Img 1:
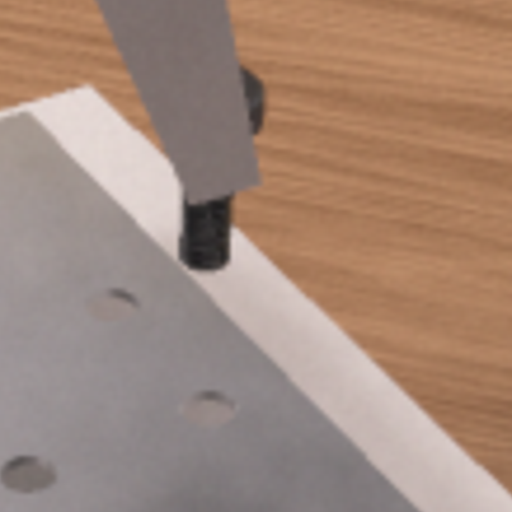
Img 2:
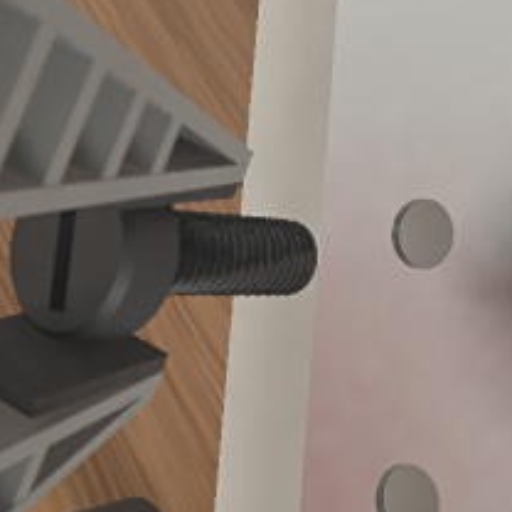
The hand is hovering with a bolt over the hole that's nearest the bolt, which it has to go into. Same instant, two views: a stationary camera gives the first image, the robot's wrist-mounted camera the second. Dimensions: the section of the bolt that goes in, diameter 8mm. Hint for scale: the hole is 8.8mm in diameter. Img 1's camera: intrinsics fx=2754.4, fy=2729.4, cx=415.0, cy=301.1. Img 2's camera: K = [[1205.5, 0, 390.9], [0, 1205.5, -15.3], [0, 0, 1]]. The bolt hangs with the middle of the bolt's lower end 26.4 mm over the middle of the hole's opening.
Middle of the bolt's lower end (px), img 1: (204, 259)
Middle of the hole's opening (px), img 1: (208, 408)
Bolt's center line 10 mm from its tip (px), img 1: (207, 204)
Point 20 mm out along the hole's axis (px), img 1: (209, 307)
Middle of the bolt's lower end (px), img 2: (289, 257)
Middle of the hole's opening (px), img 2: (422, 233)
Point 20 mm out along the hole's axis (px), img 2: (334, 226)
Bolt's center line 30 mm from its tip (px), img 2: (73, 247)
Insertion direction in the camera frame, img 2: [0.50, 0.21, 0.84]
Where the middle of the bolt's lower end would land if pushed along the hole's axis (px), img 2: (412, 262)
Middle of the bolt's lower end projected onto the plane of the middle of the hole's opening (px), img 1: (203, 393)
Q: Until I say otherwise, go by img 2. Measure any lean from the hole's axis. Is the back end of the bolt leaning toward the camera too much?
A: No
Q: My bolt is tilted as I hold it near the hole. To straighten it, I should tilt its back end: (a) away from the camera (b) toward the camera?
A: b
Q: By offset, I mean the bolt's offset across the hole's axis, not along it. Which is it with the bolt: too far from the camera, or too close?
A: Too far from the camera, 1 mm.
